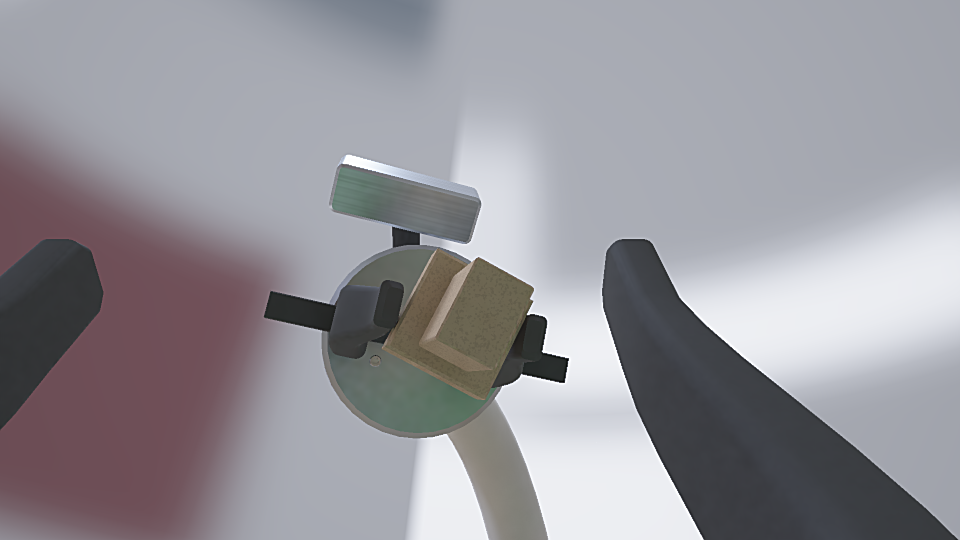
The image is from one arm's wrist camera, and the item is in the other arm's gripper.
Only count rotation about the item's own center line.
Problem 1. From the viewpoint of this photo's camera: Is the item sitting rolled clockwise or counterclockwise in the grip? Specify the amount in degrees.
clockwise, 16 degrees

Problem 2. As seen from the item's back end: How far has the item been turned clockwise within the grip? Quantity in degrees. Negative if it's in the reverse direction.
-16
